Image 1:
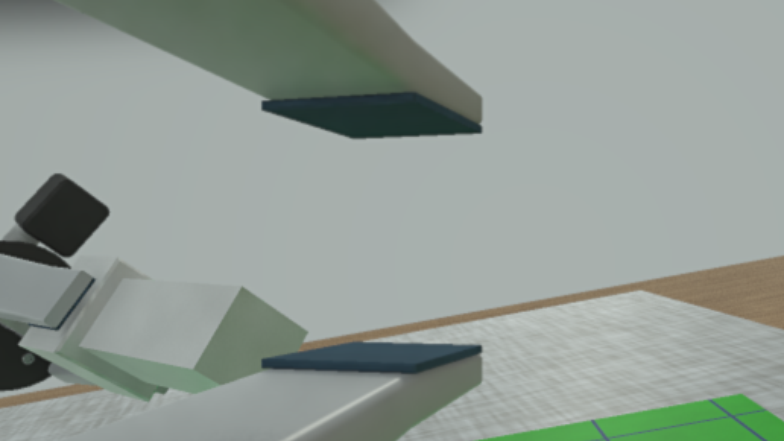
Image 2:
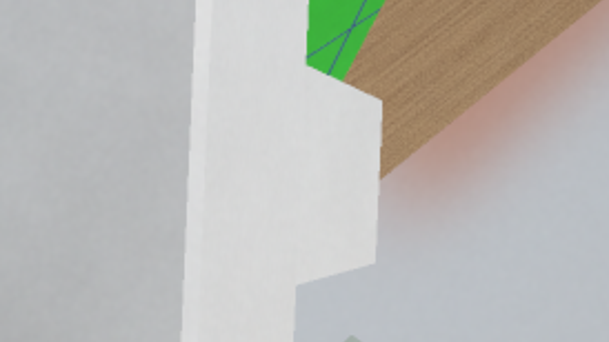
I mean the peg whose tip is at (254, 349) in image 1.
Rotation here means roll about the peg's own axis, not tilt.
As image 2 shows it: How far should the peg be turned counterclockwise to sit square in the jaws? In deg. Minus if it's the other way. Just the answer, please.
3
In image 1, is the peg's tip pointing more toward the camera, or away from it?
Toward
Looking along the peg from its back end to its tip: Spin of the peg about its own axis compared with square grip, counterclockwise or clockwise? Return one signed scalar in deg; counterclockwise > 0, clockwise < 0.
-3
